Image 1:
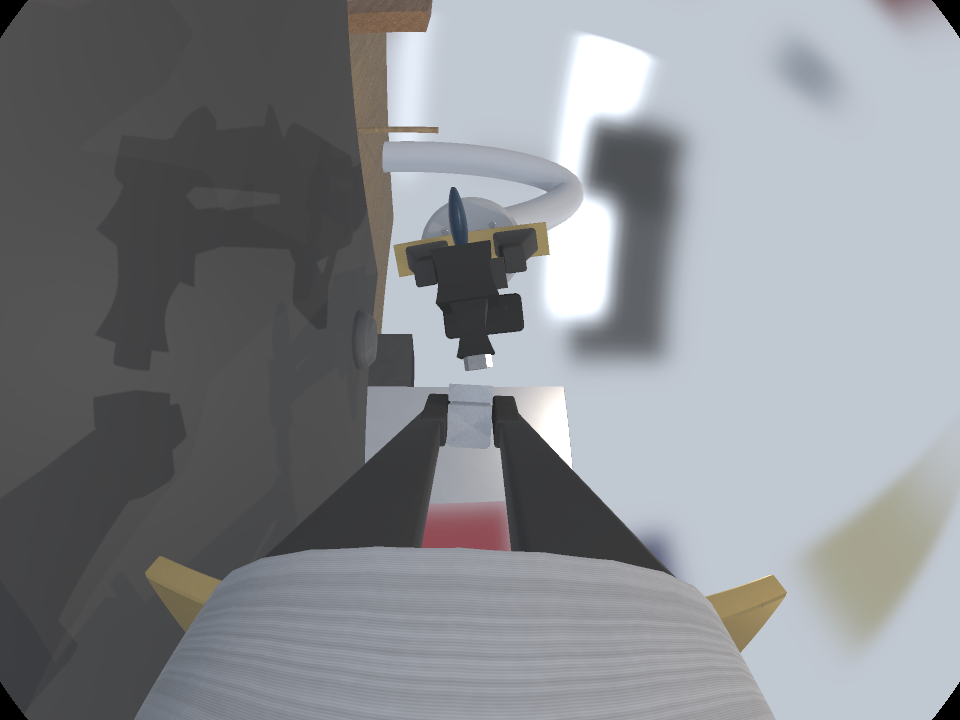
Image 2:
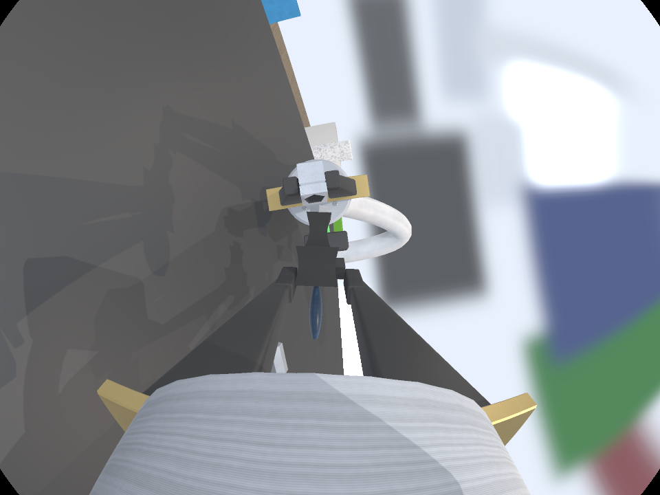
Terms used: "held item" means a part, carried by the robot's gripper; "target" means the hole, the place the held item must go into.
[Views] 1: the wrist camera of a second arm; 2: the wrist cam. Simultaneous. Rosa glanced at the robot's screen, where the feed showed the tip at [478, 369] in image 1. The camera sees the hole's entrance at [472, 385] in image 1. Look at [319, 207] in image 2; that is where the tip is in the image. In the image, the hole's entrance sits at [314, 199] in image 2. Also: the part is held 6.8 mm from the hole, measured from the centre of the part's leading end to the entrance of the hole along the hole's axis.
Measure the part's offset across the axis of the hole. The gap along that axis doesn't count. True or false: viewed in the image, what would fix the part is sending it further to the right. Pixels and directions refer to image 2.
False
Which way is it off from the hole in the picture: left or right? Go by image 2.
Right
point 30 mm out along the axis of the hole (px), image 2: [321, 244]
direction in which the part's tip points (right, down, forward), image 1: [0.14, 0.99, -0.05]
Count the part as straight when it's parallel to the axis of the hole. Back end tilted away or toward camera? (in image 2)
away
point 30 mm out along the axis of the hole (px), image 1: [476, 312]
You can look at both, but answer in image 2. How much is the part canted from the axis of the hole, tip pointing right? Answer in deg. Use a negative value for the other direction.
11.0
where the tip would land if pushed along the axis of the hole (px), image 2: [317, 198]
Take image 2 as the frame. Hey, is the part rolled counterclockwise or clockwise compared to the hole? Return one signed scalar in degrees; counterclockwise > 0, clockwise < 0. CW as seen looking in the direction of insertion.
-0.6
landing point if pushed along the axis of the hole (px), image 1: [477, 386]
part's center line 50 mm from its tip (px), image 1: [462, 251]
